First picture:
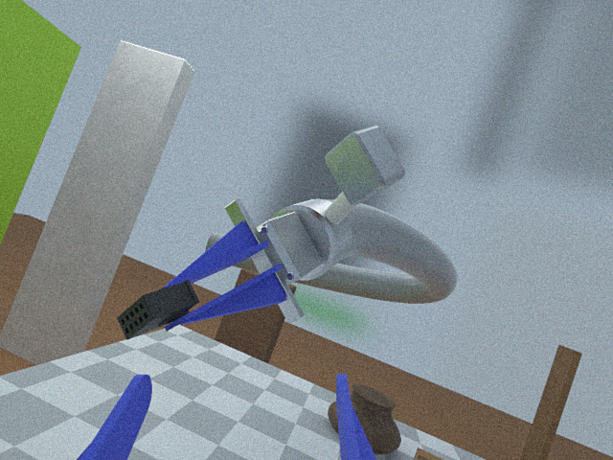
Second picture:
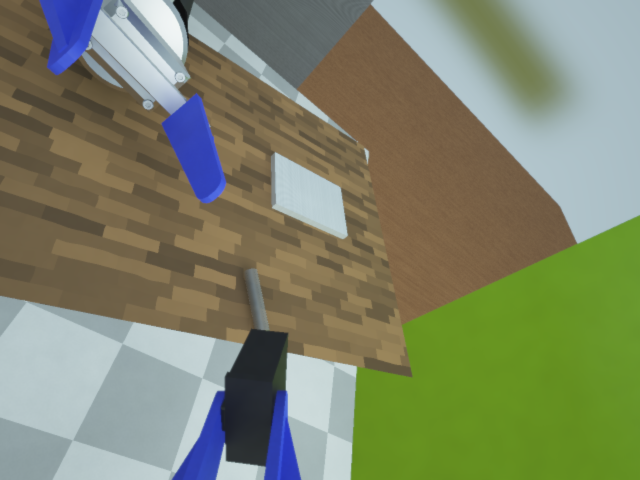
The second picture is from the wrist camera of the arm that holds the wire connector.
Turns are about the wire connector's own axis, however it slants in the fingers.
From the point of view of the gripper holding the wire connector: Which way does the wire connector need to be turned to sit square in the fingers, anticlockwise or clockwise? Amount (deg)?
anticlockwise, 4°
